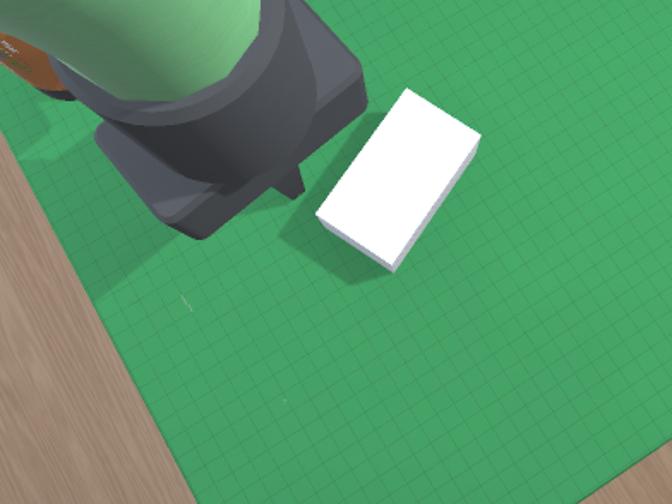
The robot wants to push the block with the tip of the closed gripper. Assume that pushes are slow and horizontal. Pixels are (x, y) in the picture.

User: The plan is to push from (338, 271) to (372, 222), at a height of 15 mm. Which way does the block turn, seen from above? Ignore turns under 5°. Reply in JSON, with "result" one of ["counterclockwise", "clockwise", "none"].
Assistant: {"result": "none"}
